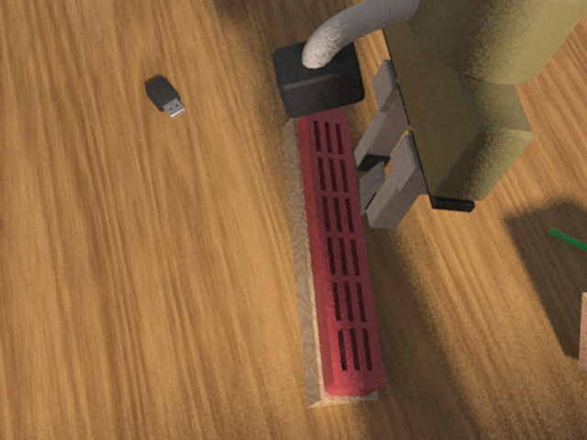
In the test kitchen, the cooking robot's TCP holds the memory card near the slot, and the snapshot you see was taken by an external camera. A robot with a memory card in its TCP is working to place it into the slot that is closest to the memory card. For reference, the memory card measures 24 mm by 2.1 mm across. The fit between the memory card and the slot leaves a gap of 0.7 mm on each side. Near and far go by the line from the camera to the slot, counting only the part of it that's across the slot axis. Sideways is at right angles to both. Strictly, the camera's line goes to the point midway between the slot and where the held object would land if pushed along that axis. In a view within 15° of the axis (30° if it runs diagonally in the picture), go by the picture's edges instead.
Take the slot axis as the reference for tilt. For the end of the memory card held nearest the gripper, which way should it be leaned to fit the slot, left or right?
left
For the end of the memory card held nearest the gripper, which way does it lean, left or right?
right
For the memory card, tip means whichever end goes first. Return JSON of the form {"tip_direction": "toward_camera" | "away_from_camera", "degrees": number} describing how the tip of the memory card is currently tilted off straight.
{"tip_direction": "away_from_camera", "degrees": 9}
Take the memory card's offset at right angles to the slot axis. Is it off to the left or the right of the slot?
left
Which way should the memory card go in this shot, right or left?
It should go right.
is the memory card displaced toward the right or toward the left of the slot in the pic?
toward the left
